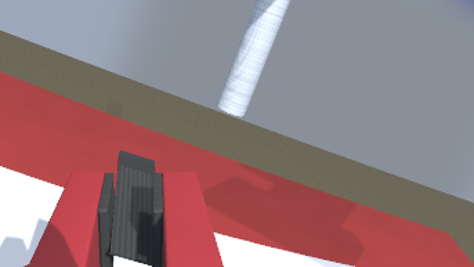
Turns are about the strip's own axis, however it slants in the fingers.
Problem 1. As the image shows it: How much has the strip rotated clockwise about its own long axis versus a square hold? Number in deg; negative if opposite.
20
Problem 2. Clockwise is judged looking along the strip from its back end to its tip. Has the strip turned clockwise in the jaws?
Yes
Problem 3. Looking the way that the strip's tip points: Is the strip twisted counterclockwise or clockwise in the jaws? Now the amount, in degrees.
Clockwise, 20 degrees
